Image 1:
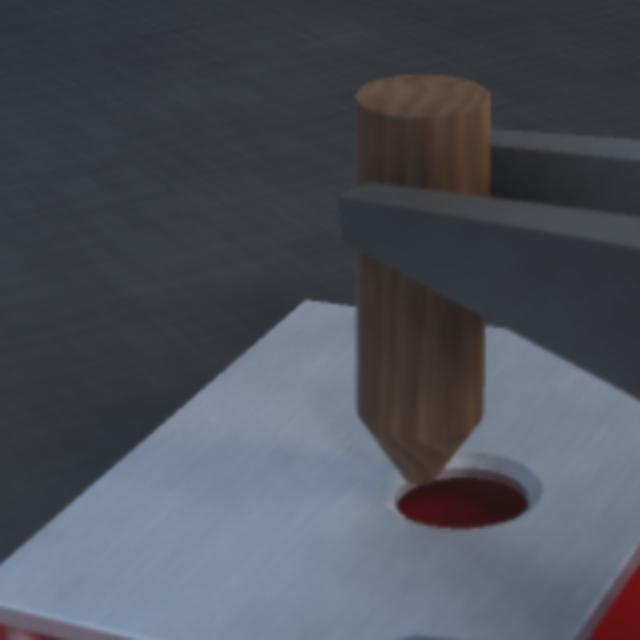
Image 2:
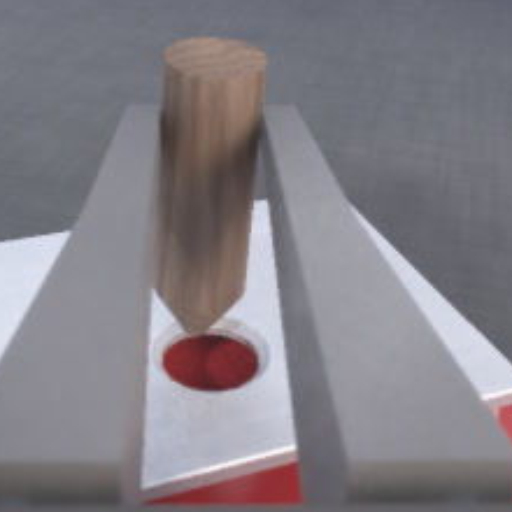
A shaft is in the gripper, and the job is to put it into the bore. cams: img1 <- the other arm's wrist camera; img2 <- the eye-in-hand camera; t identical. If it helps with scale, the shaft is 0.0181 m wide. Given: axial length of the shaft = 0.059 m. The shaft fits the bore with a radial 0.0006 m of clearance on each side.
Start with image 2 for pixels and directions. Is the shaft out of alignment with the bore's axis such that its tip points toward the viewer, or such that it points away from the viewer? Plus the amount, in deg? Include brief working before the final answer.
Tip at (195, 328)
50 mm back along its center line: (212, 101)
If it were straight, that would be at (203, 95)
The difference has a component of 4.7 px toward the viewer
At about 2.21 px/mm, that's 4.7 / 2.21 = 2.1 mm
Its rear end leans asin(2.1 / 50) = 2° that way, so its tip points away from the viewer
Final answer: Away, 2°
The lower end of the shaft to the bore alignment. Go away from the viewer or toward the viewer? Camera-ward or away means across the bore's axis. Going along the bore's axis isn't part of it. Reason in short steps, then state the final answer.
Image 2: tip at (195, 328), bore at (210, 351)
Image 1: tip at (419, 477), bore at (461, 489)
Let g be the gap along the axis, d the offset away from image 2's camera, and s the offset to the right in image 2
s ≈ -3.2 mm
In image 2 it looks 4.2 mm out along the axis: 0.79 g + 0.61 d + 0.01 s = 4.2
In image 1 it looks -5.9 mm across the axis (right is positive): -0.7 d + 0.71 s = -5.9
Solving: g = 1.4 mm, d = 5.2 mm
Final answer: Toward
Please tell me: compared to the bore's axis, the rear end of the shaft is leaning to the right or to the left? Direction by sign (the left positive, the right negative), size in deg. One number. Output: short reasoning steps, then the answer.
Tip at (195, 328)
50 mm back along its center line: (212, 101)
If it were straight, that would be at (203, 95)
The difference has a component of 9.0 px to the right
At about 5.59 px/mm, that's 9.0 / 5.59 = 1.6 mm
Its rear end leans asin(1.6 / 50) = 2° that way, so its tip points to the left
Final answer: -2
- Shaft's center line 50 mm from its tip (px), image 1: (422, 154)
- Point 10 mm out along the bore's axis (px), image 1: (458, 427)
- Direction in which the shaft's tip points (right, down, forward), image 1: [0.05, 0.93, 0.36]
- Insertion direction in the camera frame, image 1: [0.10, 0.93, 0.35]
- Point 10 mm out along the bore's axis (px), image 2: (212, 307)
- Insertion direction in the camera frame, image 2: [-0.04, 0.94, 0.34]
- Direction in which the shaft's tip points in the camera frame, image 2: [-0.07, 0.92, 0.38]
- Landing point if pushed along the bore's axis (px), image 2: (195, 333)
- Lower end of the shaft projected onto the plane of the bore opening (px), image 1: (419, 485)
